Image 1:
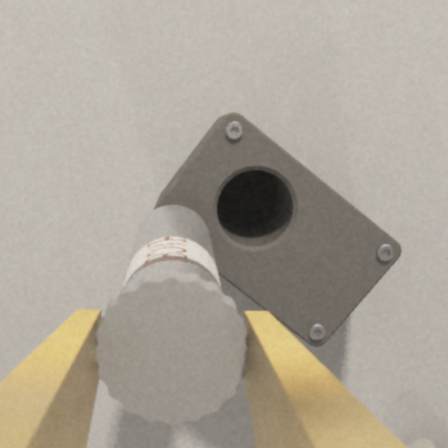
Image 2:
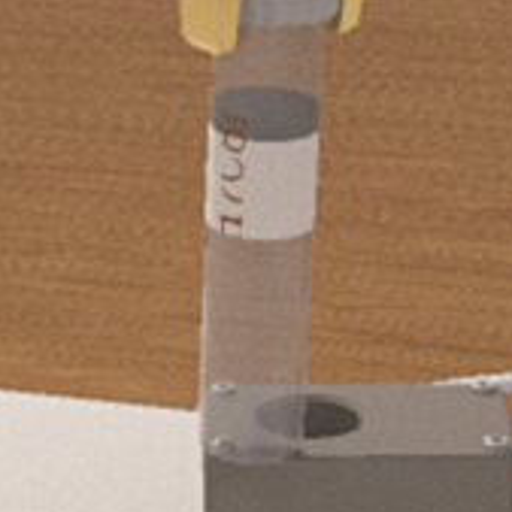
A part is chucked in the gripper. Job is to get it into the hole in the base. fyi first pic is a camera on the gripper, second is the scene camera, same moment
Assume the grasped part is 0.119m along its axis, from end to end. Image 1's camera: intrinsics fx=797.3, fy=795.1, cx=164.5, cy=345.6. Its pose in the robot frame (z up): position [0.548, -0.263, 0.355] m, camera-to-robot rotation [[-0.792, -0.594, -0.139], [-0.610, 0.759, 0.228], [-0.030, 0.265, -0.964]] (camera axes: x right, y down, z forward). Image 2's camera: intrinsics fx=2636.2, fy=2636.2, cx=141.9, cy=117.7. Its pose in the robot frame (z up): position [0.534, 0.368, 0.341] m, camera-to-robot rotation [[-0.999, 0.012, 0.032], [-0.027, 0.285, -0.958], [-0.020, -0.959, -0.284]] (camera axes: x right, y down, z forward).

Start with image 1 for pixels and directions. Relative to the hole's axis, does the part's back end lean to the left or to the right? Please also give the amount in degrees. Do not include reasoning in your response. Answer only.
Right, 1°
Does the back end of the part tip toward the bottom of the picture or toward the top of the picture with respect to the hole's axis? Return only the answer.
Down
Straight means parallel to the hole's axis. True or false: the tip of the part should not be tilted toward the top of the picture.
True
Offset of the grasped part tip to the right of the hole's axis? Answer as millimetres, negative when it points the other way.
-28.4
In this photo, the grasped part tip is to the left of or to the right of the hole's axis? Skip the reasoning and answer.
Left
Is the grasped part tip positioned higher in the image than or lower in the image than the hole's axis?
Lower
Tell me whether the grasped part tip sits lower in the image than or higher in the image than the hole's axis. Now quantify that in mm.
Lower, 10.8 mm
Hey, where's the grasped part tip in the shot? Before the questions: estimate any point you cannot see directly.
(172, 241)
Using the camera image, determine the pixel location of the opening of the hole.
(255, 209)
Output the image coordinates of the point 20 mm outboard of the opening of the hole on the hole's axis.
(260, 215)
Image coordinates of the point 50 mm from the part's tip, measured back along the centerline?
(172, 275)
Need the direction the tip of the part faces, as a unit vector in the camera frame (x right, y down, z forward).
[0.01, -0.32, 0.95]
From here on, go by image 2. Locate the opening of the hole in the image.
(311, 415)
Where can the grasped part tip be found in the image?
(249, 444)
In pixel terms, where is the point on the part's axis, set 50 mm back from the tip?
(258, 254)
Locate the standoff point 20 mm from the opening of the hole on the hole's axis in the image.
(311, 342)
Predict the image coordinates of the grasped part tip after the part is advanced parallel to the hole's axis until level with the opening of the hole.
(250, 457)
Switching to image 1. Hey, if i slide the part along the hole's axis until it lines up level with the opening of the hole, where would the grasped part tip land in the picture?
(173, 239)
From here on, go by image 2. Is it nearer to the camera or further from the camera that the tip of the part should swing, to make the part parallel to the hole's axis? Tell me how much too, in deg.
Nearer, 2°
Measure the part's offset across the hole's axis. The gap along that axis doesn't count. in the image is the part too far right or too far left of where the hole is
too far left
